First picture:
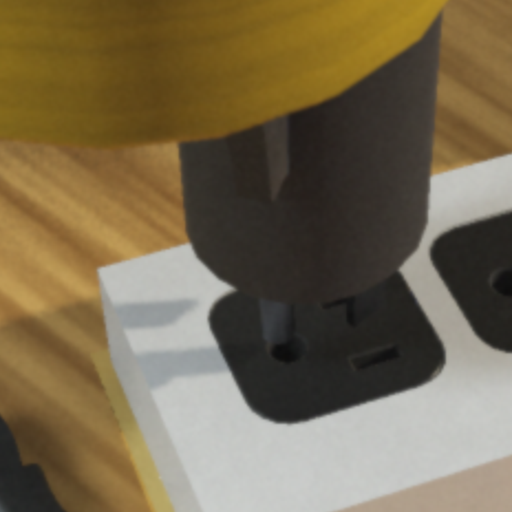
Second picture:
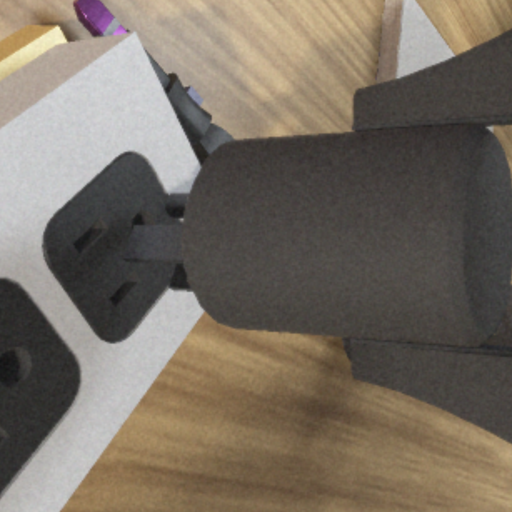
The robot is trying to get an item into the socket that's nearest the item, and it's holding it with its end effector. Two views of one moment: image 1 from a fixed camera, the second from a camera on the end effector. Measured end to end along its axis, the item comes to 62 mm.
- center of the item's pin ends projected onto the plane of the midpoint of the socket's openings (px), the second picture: [133, 233]
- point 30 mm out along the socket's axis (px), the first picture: [326, 179]
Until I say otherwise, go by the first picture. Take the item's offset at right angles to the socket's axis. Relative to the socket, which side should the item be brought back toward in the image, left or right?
Right
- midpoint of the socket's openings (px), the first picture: [325, 335]
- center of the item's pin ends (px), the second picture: [161, 233]
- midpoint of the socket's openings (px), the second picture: [125, 245]
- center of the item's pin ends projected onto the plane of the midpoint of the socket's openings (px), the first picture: [307, 343]
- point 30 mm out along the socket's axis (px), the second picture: [262, 247]
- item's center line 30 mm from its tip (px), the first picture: [306, 146]
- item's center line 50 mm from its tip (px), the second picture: [417, 235]
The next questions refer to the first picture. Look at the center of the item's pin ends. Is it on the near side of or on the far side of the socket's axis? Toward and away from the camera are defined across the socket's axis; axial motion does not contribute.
near side
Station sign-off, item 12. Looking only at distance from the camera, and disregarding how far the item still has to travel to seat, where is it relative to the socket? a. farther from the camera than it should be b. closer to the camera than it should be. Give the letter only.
b
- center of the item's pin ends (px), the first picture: [307, 311]
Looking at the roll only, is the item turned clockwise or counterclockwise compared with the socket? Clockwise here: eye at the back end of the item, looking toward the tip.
counterclockwise
